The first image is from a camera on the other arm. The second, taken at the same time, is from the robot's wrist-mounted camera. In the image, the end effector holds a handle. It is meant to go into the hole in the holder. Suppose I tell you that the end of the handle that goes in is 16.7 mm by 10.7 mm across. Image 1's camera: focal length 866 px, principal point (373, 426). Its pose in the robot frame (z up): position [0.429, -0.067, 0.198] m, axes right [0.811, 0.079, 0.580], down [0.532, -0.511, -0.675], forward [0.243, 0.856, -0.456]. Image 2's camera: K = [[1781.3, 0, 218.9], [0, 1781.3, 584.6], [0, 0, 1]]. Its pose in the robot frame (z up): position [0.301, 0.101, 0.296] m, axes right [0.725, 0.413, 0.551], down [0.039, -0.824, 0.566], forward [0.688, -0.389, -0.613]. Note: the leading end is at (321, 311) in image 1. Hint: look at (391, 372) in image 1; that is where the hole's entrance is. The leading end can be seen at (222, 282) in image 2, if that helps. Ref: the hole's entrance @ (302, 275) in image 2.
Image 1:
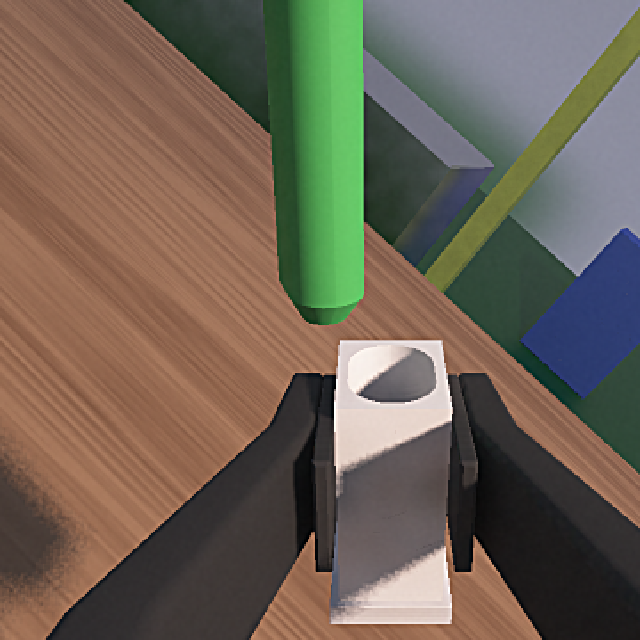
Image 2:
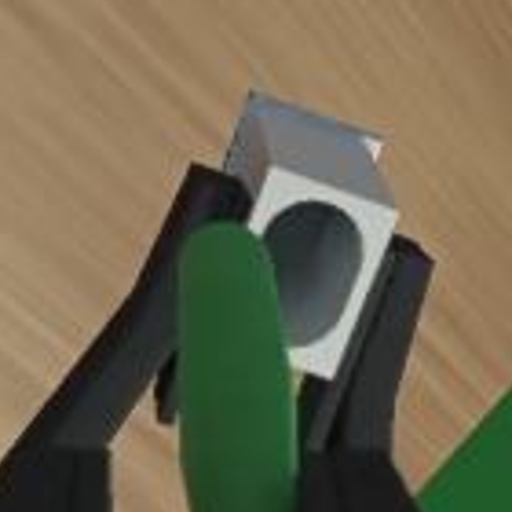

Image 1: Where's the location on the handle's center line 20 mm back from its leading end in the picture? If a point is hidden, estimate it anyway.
(317, 172)
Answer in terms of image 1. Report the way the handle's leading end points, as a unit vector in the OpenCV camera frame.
[0.00, 0.86, 0.51]
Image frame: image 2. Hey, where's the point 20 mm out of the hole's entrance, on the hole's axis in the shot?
(314, 324)
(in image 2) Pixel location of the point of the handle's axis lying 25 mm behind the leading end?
(229, 350)
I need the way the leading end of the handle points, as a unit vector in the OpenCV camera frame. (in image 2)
[-0.03, -0.44, 0.90]
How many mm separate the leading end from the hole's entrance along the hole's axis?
11 mm
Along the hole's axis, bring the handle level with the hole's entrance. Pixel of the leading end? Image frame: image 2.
(220, 258)
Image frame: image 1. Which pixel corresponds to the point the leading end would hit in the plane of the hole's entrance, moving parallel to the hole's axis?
(323, 376)
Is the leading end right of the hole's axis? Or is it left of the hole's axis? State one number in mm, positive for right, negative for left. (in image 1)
-10
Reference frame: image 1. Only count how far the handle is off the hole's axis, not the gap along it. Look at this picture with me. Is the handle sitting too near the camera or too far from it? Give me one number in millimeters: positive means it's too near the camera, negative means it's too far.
+1 mm
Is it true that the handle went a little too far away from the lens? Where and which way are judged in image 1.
No
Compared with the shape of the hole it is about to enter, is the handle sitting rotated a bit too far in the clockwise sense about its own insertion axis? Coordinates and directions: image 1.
No
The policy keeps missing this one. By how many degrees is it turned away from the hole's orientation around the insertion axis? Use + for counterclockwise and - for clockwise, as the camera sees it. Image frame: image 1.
17.4°
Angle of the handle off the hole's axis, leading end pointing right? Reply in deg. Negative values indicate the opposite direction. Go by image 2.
0.0
